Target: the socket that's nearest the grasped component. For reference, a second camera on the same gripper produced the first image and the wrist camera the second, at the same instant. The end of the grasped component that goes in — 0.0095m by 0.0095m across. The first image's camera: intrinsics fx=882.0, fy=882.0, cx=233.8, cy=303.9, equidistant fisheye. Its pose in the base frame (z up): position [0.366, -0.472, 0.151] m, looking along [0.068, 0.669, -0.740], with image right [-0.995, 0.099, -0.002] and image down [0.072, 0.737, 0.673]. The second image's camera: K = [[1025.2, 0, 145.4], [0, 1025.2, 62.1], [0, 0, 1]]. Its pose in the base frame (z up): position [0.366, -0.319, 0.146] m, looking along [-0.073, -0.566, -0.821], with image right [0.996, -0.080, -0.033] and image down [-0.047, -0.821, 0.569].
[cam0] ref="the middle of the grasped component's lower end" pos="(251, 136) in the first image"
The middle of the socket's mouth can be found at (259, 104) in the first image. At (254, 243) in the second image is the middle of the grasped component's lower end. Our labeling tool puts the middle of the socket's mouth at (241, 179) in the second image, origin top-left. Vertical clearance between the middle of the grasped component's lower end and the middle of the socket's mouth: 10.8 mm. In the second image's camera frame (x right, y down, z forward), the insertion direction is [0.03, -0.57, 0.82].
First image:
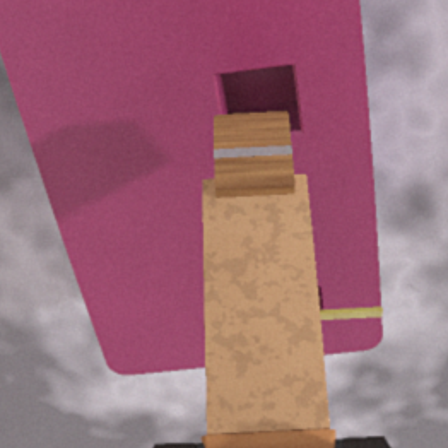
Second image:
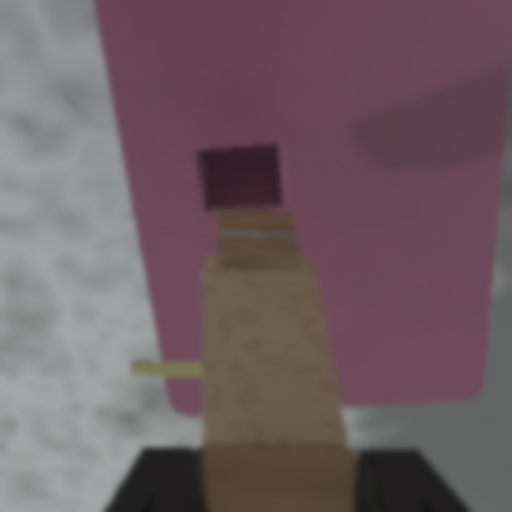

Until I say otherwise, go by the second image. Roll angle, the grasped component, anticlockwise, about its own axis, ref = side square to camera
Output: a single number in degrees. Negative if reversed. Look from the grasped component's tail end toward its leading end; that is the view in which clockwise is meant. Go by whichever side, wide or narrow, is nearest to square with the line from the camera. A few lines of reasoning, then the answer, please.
Across its leading end, its midline runs from (218, 242) to (290, 243)
Square to the camera, that would run from (219, 245) to (290, 240)
So it's rolled about 5° clockwise
Final answer: -5

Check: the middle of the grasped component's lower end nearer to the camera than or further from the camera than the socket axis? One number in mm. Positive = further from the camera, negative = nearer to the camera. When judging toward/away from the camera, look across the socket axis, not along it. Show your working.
The second image: leading end at (254, 243), socket at (241, 179)
The first image: leading end at (251, 136), socket at (259, 104)
Let g be the gap along the axis, d the offset away from the second image's camera, and s the offset to the right in the second image
s ≈ 1.1 mm
In the second image it looks 8.1 mm out along the axis: 0.66 g + 0.75 d = 8.1
In the first image it looks 4.2 mm out along the axis: 0.49 g - 0.87 d + 0.06 s = 4.2
Solving: g = 10.8 mm, d = 1.3 mm
Final answer: 1.3

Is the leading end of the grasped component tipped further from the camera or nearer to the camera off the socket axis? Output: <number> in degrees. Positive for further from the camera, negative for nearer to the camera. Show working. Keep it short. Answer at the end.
If it were straight, the grasped component would be seen about 45° from end-on
It's seen about 28° from end-on
Its tail end leans 45 - 28 = 17° nearer to the camera, so its leading end points further from the camera
Final answer: 17

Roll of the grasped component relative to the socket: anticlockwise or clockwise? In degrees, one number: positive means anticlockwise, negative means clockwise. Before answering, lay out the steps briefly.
Across its leading end, its midline runs from (218, 242) to (290, 243)
Matched to the socket, that would run from (219, 246) to (290, 240)
So it's rolled about 6° clockwise
Final answer: -6
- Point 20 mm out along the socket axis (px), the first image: (262, 183)
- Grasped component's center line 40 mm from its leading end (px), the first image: (267, 421)
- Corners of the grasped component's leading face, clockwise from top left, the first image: (215, 115), (286, 111), (286, 157), (219, 160)
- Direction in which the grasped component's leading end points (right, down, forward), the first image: [-0.03, -0.86, 0.51]
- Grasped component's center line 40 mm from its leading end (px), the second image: (273, 455)
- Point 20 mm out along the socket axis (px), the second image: (249, 291)
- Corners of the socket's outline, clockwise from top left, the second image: (197, 151), (279, 145), (284, 205), (205, 211)
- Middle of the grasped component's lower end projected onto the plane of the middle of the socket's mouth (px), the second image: (250, 186)
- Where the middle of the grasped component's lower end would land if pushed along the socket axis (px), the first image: (250, 97)

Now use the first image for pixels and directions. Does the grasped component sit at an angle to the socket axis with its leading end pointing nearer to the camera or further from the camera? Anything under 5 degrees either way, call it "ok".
Nearer

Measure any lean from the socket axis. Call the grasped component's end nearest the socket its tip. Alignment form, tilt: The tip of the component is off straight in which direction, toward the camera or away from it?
The tip is off straight by 17° toward the camera.
